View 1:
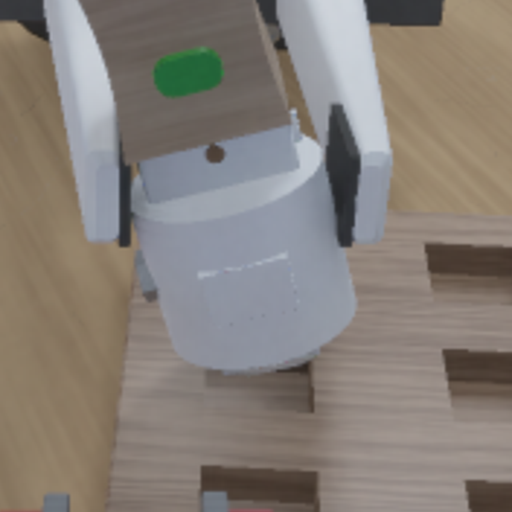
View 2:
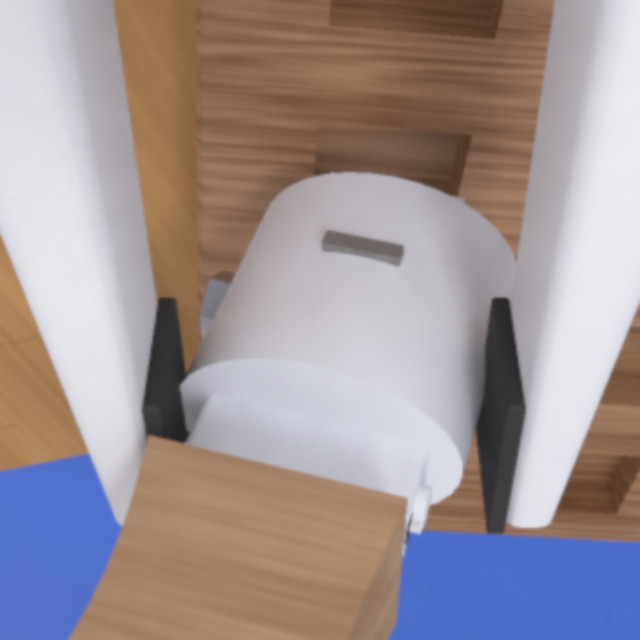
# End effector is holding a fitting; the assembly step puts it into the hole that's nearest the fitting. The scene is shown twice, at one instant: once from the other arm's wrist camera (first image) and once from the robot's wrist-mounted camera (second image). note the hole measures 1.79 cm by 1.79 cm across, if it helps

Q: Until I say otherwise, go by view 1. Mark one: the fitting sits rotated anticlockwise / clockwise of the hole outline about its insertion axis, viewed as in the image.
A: anticlockwise

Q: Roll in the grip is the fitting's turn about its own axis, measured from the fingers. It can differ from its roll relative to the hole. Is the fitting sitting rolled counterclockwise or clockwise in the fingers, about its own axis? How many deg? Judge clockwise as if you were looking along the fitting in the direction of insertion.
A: 0°

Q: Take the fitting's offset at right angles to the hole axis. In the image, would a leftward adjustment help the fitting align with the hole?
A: Yes

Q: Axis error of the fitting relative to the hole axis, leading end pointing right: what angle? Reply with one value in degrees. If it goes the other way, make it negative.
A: 16
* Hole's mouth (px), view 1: [258, 373]
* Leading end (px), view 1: [272, 354]
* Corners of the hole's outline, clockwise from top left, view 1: [206, 336], [311, 341], [314, 413], [203, 407]
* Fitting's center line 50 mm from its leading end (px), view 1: [199, 93]
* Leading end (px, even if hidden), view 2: [403, 213]
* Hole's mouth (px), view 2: [386, 187]
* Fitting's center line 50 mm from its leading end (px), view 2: [272, 554]
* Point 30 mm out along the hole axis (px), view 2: [390, 380]
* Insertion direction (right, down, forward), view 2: [0.01, -0.81, 0.59]
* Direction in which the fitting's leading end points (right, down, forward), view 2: [0.28, -0.75, 0.59]
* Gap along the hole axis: 4 mm
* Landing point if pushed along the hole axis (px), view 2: [402, 188]
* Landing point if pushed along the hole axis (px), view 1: [271, 374]
